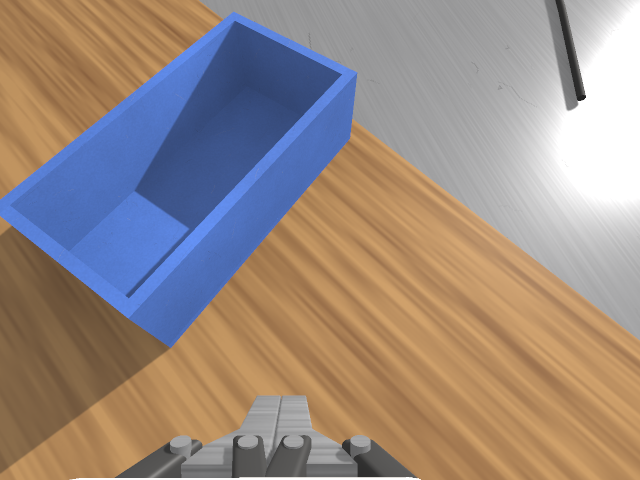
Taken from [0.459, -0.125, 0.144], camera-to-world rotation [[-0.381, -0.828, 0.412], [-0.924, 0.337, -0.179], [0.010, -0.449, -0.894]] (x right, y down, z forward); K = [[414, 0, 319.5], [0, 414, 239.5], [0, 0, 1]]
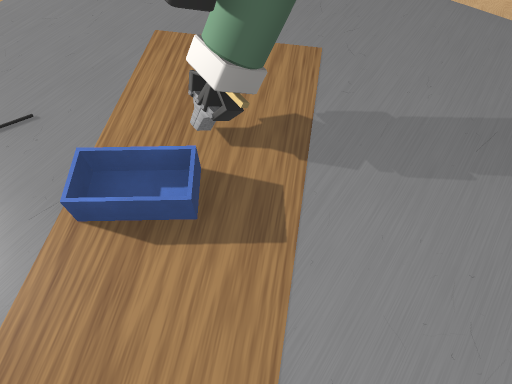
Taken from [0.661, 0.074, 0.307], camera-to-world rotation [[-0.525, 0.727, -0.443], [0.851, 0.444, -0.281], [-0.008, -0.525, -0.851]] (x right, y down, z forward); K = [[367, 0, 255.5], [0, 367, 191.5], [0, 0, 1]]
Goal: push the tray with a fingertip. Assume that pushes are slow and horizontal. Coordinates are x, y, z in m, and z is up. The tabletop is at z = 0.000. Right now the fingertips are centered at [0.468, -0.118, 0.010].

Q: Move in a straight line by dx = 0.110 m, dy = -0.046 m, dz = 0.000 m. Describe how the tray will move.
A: It slides, and turns counterclockwise by about 15° (seen from above).

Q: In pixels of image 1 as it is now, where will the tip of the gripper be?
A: [295, 118]

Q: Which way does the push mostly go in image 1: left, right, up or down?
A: up

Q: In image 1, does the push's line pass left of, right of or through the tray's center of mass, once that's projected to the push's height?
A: Right of it

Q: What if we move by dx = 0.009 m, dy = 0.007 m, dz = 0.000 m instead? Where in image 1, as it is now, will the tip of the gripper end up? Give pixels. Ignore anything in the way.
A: [251, 406]
